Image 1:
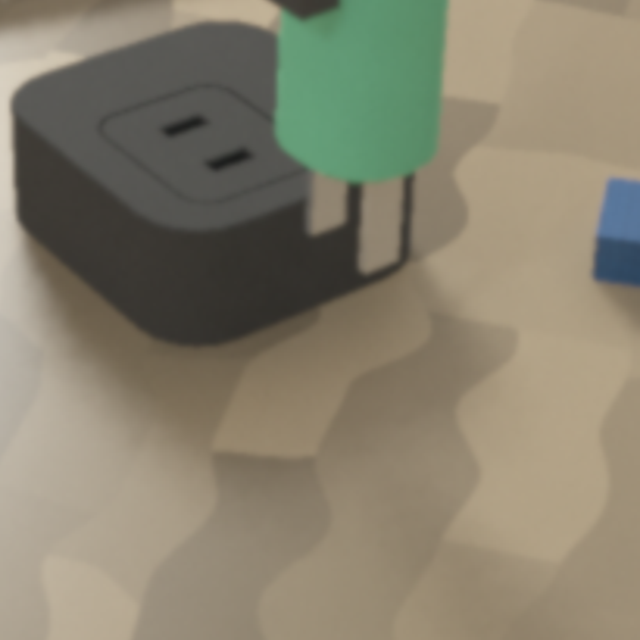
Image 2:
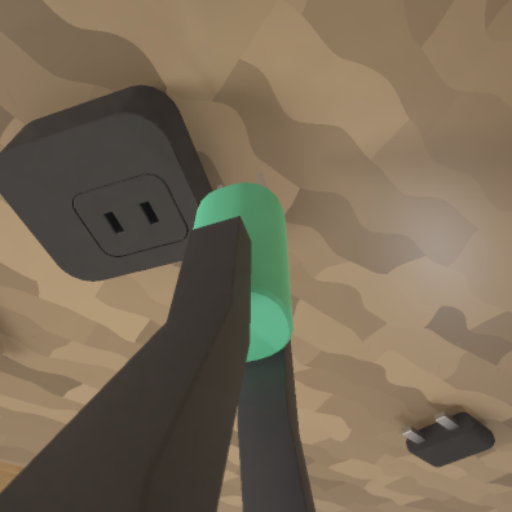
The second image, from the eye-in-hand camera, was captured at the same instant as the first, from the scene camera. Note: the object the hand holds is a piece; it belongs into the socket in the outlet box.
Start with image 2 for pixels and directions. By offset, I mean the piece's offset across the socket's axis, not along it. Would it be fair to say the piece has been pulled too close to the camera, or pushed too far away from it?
pulled
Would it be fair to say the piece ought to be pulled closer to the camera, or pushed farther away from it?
pushed
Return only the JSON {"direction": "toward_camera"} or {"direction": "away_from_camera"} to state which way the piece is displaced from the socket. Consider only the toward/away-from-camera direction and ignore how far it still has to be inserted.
{"direction": "toward_camera"}
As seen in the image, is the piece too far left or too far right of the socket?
Too far right
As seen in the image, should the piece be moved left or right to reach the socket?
Left
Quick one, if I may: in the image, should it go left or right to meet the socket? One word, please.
left
